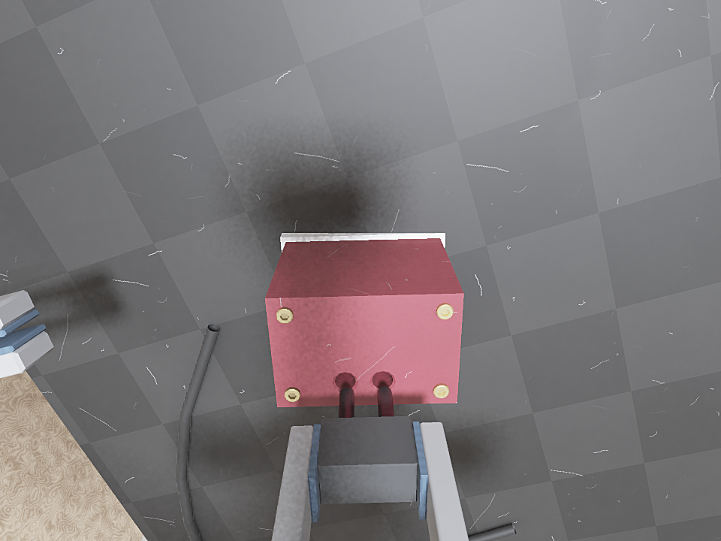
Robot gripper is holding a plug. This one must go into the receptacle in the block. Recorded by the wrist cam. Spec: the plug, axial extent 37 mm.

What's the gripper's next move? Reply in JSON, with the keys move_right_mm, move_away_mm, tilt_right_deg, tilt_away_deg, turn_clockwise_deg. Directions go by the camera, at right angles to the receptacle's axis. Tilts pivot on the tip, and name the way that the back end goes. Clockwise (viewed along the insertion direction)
{"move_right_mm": -0.5, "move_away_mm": -2.9, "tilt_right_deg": 0, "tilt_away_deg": 0, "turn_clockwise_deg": 0}

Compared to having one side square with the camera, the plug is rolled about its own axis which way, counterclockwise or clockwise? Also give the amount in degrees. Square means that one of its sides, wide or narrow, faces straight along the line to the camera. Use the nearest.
0°
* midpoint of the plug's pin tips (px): (365, 393)
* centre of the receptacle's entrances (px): (363, 382)
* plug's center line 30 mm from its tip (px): (367, 464)
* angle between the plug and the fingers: 0°
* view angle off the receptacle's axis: 36°
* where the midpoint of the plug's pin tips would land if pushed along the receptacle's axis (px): (365, 389)
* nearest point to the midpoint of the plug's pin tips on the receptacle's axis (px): (364, 385)
